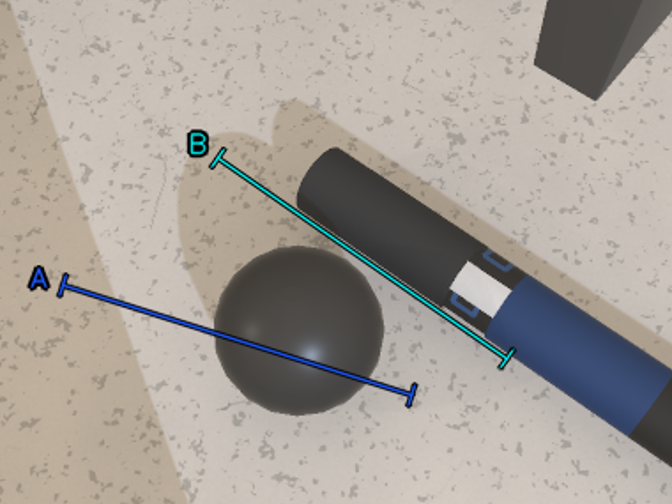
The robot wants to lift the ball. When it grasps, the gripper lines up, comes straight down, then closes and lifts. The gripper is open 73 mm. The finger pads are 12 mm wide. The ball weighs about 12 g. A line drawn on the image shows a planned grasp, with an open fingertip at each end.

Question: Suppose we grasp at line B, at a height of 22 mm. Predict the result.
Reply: It slips out as the fingers close.
